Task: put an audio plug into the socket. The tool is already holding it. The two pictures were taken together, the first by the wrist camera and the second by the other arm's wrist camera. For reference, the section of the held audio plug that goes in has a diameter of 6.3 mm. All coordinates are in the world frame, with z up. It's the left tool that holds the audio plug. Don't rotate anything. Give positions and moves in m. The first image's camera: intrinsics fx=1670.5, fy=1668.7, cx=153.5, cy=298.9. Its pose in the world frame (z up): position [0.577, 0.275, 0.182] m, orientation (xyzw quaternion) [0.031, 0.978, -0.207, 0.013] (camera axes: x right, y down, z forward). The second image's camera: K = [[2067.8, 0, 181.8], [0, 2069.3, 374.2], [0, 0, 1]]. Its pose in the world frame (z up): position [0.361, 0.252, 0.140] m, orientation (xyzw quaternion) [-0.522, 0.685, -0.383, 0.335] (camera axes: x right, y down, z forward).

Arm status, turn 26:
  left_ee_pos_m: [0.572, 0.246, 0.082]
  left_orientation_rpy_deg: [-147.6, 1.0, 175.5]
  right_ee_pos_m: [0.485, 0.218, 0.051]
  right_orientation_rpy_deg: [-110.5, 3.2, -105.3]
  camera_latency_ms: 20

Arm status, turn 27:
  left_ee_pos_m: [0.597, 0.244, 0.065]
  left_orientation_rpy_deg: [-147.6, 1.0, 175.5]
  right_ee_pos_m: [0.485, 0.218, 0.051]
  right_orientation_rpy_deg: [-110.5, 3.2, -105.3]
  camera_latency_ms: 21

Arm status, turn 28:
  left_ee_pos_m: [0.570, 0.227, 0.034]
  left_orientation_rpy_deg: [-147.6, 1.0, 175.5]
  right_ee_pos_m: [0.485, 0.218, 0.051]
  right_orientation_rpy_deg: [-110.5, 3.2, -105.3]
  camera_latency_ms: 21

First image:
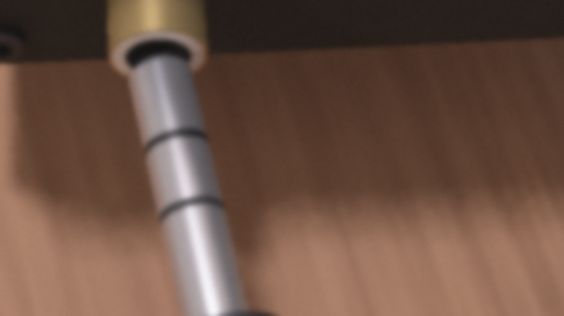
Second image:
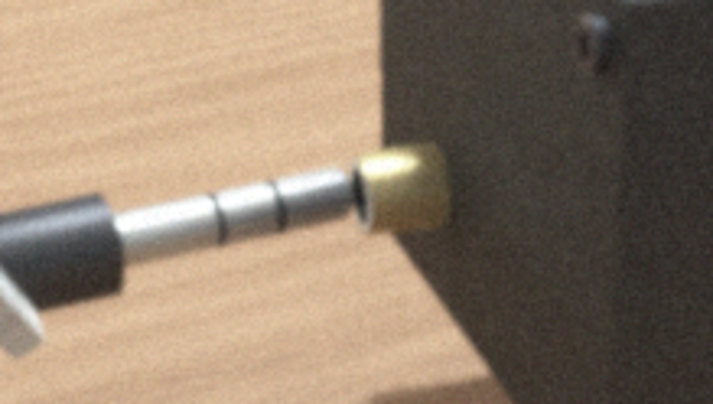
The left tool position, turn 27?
[0.597, 0.244, 0.065]
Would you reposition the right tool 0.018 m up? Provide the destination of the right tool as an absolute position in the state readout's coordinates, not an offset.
[0.485, 0.218, 0.069]
